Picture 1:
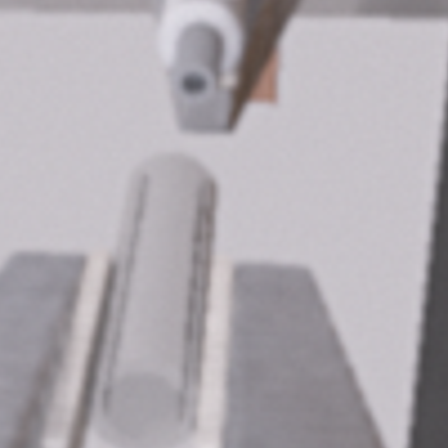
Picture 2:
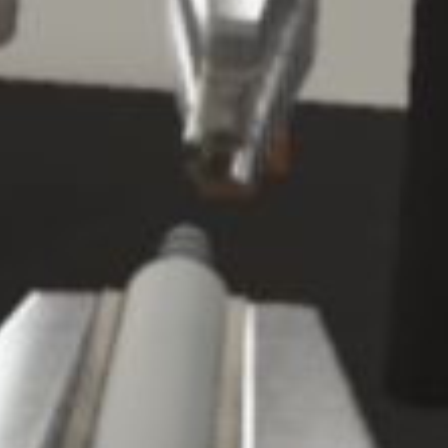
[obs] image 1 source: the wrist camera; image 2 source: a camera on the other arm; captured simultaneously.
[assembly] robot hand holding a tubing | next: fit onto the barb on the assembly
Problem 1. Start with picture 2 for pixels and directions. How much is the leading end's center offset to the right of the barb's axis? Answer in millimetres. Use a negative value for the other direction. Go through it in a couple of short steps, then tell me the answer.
Leading end at [216, 159], barb at [187, 246]
Gap along the axis ≈ 26.0 mm
Pushed straight on, it lands at [205, 240]
Its miss has a component of 17.5 px to the right
Scale that way ≈ 8.56 px/mm
Offset = 17.5 / 8.56 = 2.0 mm
Final answer: 2.0
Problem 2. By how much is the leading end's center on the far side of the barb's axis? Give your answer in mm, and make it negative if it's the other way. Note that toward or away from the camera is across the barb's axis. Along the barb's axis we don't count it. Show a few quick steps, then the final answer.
Picture 2: leading end at [216, 159], barb at [187, 246]
Picture 1: leading end at [172, 190], barb at [194, 83]
Let g be the gap along the axis, d the offset away from picture 2's camera, and s the offset to the right in picture 2
s ≈ 2.1 mm
In picture 2 it looks 12.2 mm out along the axis: 0.43 g - 0.9 d + 0.01 s = 12.2
In picture 1 it looks -0.6 mm across the axis (right is positive): 0.98 d + 0.2 s = -0.6
Solving: g = 26.1 mm, d = -1.0 mm
Final answer: -1.0
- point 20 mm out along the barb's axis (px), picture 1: [184, 150]
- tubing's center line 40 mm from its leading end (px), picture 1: [144, 404]
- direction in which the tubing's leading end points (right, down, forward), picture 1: [-0.02, -0.43, 0.90]
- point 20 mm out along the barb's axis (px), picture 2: [197, 181]
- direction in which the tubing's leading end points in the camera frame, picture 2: [-0.01, 0.42, -0.91]
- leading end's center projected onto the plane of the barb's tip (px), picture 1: [186, 99]
